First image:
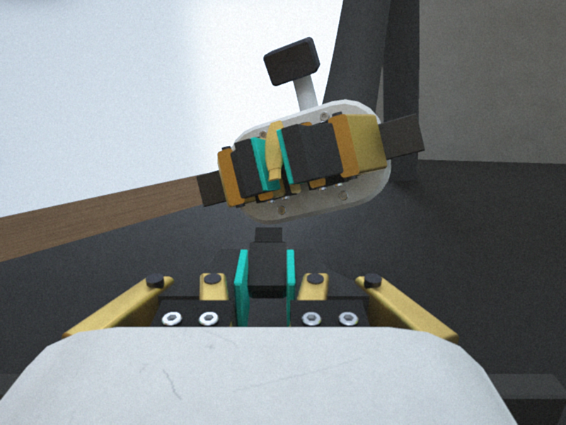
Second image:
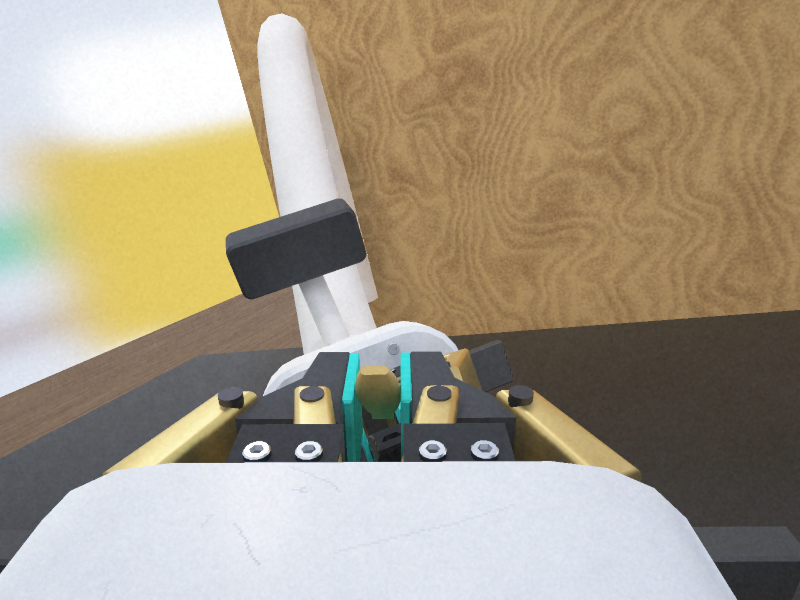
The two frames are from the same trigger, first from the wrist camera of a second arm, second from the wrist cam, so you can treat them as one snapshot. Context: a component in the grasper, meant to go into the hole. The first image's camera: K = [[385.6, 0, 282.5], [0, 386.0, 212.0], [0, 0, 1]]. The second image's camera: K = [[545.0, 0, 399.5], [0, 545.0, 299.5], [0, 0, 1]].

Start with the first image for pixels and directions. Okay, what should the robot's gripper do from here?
Turn the component 22 degrees counterclockwise, as seen from its back end. Move the component 1.5 mm left. Then push it straight in.
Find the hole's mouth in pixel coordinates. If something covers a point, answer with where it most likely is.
(268, 231)
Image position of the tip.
(274, 179)
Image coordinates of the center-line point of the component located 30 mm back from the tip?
(275, 127)
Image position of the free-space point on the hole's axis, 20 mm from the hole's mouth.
(270, 188)
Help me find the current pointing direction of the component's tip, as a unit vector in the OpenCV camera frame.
[-0.01, 0.81, -0.58]
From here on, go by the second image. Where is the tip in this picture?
(383, 417)
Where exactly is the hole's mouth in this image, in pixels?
(391, 436)
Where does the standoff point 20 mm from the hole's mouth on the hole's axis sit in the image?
(389, 418)
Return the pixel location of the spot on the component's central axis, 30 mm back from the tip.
(375, 375)
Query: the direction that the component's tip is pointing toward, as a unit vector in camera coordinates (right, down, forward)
[0.02, 0.46, 0.89]
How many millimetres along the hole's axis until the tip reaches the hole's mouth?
24.7 mm
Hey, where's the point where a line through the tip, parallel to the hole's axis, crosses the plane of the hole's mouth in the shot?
(386, 439)
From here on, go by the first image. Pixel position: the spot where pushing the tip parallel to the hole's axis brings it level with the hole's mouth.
(273, 231)
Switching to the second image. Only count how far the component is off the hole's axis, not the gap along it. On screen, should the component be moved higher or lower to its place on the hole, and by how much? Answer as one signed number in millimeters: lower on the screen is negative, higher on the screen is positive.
+0.8 mm
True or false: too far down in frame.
True
